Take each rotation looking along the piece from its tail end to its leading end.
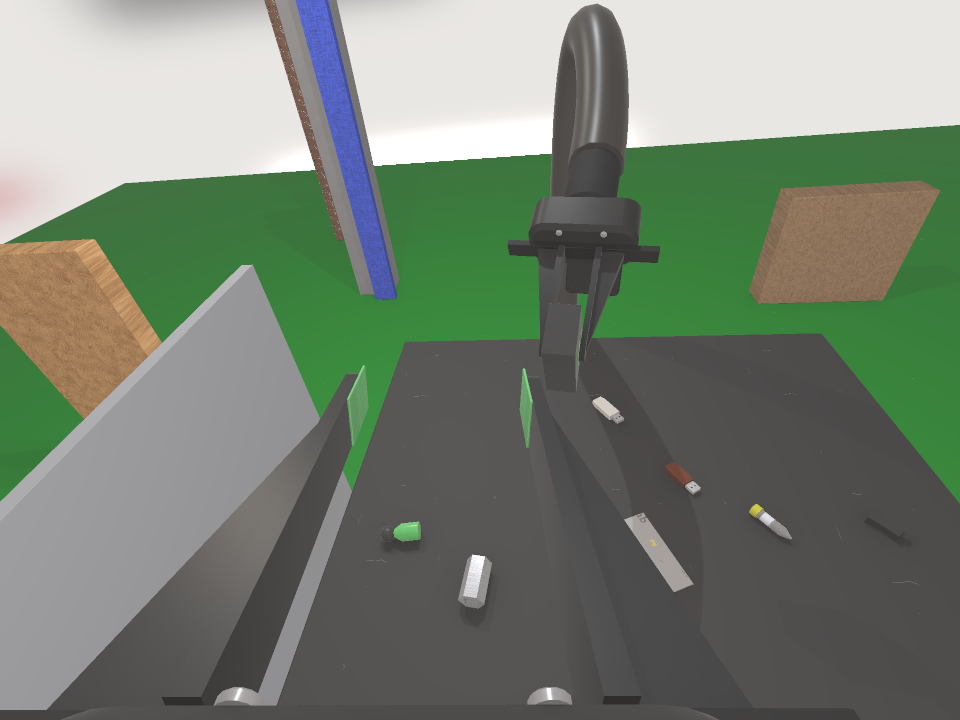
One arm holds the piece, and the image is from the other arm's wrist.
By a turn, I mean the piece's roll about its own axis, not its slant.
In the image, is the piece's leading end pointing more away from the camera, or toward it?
Toward
